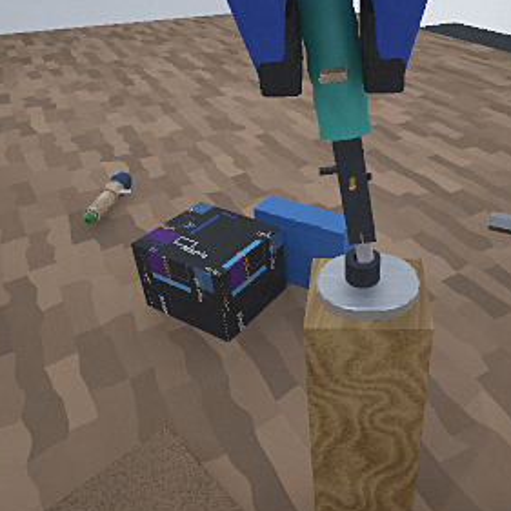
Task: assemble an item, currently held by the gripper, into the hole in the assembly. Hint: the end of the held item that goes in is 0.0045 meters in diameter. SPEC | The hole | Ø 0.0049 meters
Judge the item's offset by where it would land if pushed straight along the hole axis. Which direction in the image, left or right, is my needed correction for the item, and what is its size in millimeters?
Left, 0.8 mm
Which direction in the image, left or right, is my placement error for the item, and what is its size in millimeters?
Right, 0.8 mm
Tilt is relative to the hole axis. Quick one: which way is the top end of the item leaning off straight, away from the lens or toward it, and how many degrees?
Away from the lens, 6°
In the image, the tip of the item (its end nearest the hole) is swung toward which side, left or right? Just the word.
right
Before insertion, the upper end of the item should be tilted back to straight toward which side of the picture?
Right
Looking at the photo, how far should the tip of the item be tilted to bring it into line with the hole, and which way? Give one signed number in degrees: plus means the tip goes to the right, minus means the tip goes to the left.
-9°
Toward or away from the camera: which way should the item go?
Away from the camera
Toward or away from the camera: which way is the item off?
Toward the camera
